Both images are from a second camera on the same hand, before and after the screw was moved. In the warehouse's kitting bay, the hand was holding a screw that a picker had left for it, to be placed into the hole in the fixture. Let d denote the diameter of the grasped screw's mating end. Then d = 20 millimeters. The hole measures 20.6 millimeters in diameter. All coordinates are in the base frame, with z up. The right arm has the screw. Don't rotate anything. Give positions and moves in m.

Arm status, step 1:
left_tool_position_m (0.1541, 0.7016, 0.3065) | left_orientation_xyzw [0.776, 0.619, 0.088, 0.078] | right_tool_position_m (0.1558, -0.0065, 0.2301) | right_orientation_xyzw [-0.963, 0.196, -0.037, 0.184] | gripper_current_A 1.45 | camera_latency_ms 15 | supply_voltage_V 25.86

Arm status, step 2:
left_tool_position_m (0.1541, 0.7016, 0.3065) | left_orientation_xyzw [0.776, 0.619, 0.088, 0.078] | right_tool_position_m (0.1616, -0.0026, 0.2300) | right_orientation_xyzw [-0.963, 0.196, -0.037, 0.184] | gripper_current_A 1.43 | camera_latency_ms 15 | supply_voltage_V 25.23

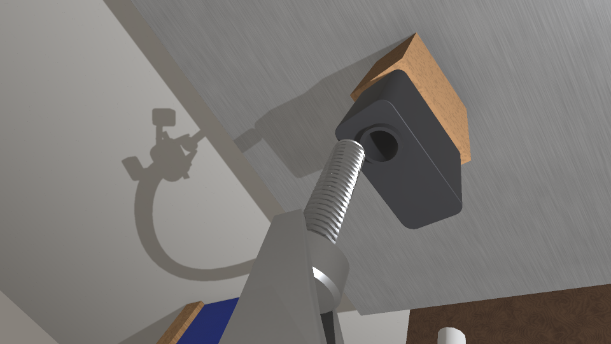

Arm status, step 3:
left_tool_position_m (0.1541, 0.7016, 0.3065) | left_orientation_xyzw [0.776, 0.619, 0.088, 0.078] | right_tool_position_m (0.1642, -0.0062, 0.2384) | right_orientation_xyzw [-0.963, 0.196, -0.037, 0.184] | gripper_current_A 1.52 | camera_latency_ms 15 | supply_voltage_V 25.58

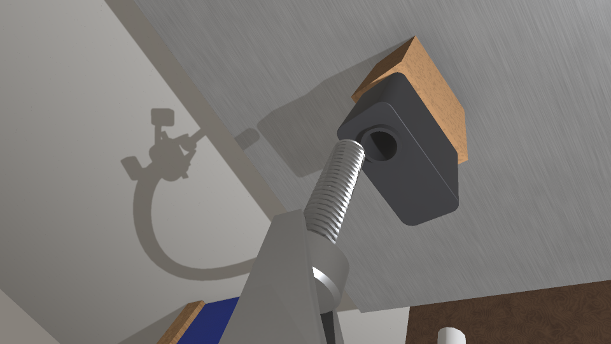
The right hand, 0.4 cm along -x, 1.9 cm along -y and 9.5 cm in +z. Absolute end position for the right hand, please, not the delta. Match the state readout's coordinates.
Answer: (0.1602, -0.0252, 0.3334)
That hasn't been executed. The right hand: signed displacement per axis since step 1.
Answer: (0.0084, 0.0003, 0.0083)
